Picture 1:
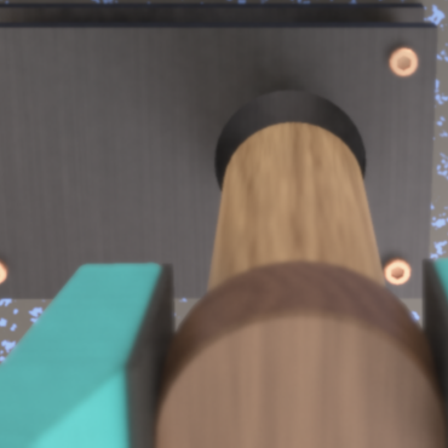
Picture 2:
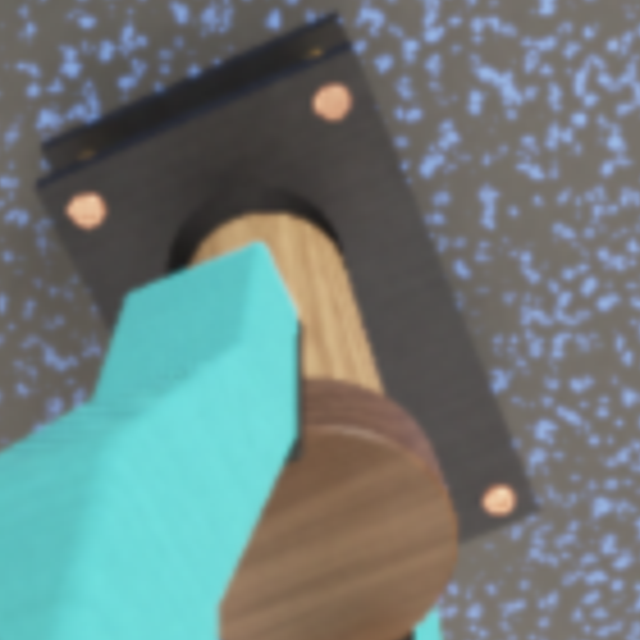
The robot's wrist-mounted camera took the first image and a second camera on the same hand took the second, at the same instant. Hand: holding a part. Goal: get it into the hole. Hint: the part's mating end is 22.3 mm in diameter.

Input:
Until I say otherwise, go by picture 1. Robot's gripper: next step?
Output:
It's lined up and straight, so push it straight in.
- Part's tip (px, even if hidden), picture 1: (293, 184)
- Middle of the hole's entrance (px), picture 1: (290, 163)
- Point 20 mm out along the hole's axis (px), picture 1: (290, 207)
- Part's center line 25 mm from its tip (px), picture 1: (295, 247)
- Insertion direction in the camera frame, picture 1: [0.00, -0.27, 0.96]
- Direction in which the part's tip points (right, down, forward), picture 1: [-0.01, -0.27, 0.96]
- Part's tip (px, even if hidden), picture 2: (265, 284)
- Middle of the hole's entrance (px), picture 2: (256, 270)
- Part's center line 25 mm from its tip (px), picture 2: (279, 359)
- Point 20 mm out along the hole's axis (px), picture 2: (266, 326)
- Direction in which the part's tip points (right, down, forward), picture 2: [-0.08, -0.47, 0.88]
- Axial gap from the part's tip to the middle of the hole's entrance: 7 mm
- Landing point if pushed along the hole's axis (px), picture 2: (261, 265)
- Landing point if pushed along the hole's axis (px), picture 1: (293, 169)

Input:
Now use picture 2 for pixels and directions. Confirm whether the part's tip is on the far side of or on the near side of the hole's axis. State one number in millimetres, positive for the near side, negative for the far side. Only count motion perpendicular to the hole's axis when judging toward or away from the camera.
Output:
1
